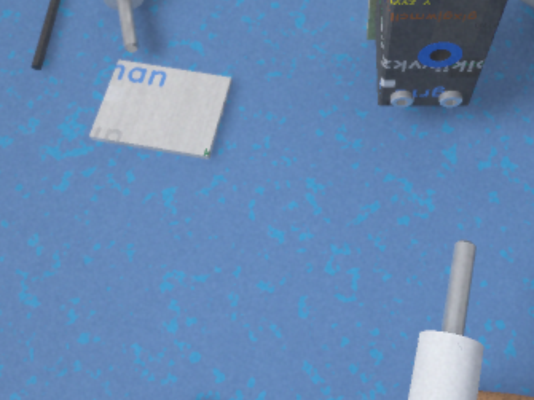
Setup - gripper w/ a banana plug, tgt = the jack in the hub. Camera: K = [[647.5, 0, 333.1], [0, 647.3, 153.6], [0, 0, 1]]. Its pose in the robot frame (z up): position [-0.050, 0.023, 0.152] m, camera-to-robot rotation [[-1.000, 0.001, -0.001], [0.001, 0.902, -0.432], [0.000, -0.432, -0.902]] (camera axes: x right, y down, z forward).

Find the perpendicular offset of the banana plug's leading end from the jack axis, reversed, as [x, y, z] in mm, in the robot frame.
[0.9, 0.0, -4.7]
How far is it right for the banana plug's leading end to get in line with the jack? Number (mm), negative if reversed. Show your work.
Tip at (466, 242), jack at (440, 55)
Gap along the axis ≈ 44.4 mm
Pushed straight in, it lands at (447, 42)
Its miss has a component of 8.6 px right
Scale that way ≈ 4.7 px/mm
Offset = 8.6 / 4.7 = 1.8 mm
=> -1.8
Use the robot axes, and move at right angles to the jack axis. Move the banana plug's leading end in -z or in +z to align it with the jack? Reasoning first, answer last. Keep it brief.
Move right ≈ -1.8 mm, along [-0.98, 0.00, 0.20]
Move away from the camera ≈ 4.4 mm, along [-0.20, 0.00, -0.98]
z: -1.8 × 0.2 + 4.4 × -0.98 = -4.7 mm
=> -z
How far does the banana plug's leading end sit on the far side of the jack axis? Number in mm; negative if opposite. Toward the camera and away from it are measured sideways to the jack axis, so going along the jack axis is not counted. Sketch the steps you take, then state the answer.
Tip at (466, 242), jack at (440, 55)
Gap along the axis ≈ 44.4 mm
Pushed straight in, it lands at (447, 42)
Its miss has a component of 11.5 px toward the camera
Scale that way ≈ 2.62 px/mm
Offset = 11.5 / 2.62 = 4.4 mm
=> -4.4
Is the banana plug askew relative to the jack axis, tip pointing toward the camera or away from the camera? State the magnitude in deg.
Away, 3°
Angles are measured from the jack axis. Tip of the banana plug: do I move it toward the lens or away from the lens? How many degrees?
Toward the lens, 3°
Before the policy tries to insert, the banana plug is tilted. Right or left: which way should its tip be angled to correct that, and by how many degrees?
Left, 13 degrees
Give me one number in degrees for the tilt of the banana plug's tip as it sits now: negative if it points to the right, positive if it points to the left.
-13°
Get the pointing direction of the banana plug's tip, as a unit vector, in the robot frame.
[-0.23, -0.97, -0.01]
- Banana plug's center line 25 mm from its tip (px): (444, 382)
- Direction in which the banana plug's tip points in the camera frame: [0.23, -0.87, 0.43]
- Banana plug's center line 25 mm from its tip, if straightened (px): (479, 386)
